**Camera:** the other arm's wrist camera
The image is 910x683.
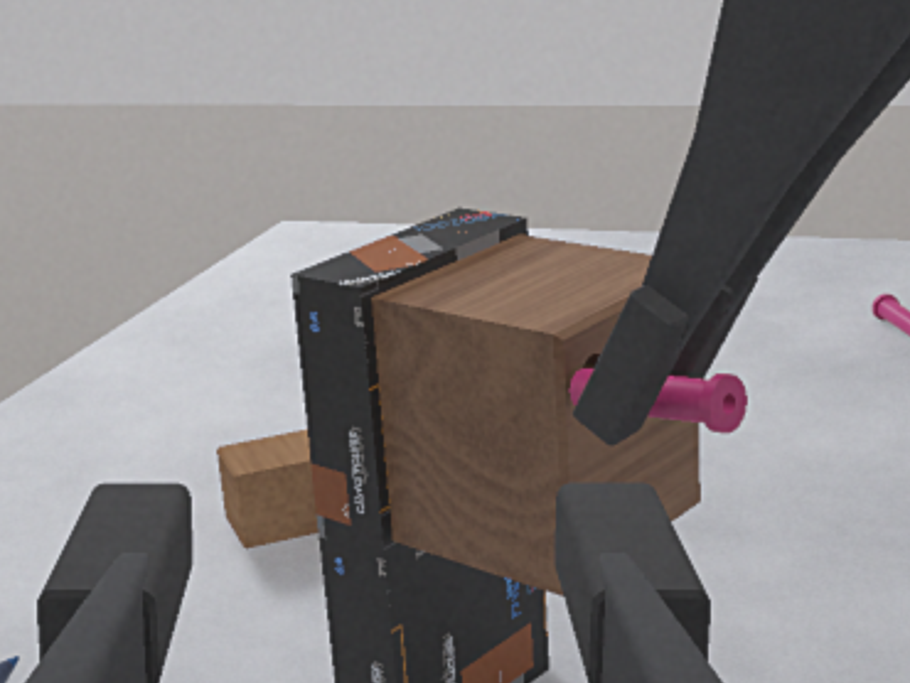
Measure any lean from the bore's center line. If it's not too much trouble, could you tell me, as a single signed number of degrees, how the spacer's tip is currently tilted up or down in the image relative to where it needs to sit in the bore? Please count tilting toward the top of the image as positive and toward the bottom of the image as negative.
-5°

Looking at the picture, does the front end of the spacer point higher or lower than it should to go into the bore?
lower

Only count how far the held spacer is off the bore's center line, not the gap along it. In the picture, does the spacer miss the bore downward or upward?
It misses downward in the picture.

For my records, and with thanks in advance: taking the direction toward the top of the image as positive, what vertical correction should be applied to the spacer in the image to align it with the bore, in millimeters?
+2.9 mm

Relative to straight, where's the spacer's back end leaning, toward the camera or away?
It's leaning toward the camera.

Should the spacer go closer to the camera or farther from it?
Farther
